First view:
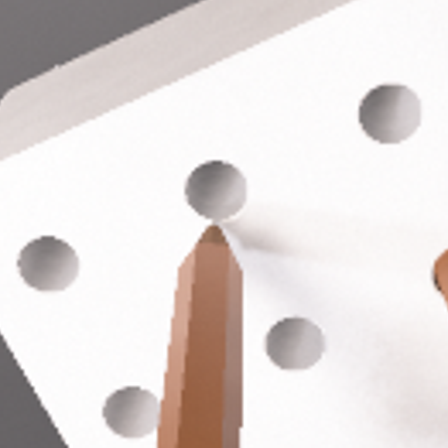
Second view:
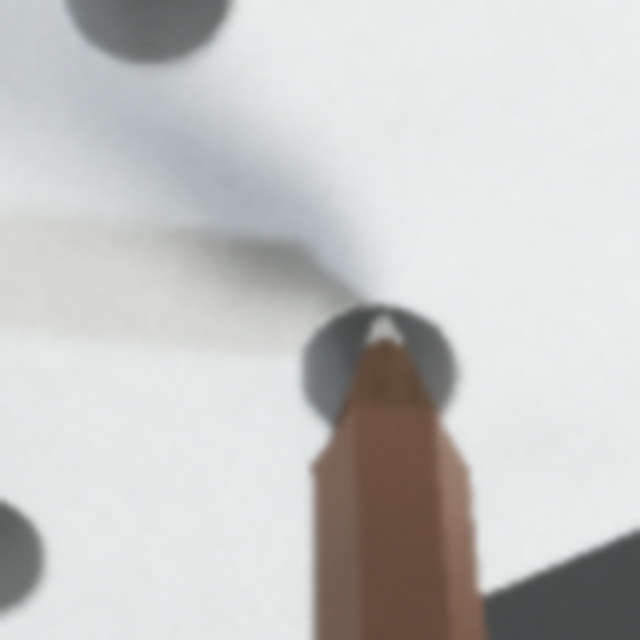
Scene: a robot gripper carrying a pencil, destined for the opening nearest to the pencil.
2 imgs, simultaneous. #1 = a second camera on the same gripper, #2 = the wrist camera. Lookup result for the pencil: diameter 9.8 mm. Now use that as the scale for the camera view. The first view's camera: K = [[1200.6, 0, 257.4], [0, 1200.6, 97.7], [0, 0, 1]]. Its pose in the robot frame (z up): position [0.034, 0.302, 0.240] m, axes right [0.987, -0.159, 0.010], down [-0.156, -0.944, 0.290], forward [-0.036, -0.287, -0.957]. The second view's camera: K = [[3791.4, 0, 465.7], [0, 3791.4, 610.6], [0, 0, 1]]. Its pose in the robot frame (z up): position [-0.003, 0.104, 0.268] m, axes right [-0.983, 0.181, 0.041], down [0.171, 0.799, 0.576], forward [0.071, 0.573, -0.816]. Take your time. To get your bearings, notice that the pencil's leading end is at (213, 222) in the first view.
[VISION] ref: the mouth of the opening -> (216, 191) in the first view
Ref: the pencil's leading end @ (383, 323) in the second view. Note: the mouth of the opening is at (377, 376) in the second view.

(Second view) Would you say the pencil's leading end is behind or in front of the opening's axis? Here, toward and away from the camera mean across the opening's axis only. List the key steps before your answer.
The second view: leading end at (383, 323), opening at (377, 376)
The first view: leading end at (213, 222), opening at (216, 191)
Let g be the gap along the axis, d the offset away from the second view's camera, and s the offset to the right in the second view
s ≈ 0.5 mm
In the second view it looks -3.4 mm out along the axis: 0.53 g + 0.85 d = -3.4
In the first view it looks 4.9 mm out along the axis: 0.36 g - 0.93 d + 0.07 s = 4.9
Solving: g = 1.2 mm, d = -4.8 mm
So: in front
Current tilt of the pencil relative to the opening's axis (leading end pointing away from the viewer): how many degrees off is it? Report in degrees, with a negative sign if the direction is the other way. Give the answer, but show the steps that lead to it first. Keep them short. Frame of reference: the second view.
Leading end at (383, 323)
30 mm back along its center line: (396, 582)
If it were straight, that would be at (395, 591)
The difference has a component of 8.5 px toward the viewer
At about 14.25 px/mm, that's 8.5 / 14.25 = 0.6 mm
Its tail end leans asin(0.6 / 30) = 1° that way, so its leading end points away from the viewer
So: +1
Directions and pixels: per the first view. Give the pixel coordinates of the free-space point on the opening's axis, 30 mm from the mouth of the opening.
(211, 270)
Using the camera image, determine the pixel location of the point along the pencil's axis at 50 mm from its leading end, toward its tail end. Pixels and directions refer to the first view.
(202, 386)
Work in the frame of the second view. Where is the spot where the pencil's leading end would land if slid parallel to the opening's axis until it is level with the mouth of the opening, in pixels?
(382, 312)
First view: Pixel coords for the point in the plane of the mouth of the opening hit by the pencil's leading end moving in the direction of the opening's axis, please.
(213, 218)
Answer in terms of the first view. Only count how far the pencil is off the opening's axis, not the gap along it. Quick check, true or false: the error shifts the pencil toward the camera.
False
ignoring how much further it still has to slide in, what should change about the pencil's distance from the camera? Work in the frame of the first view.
make it closer
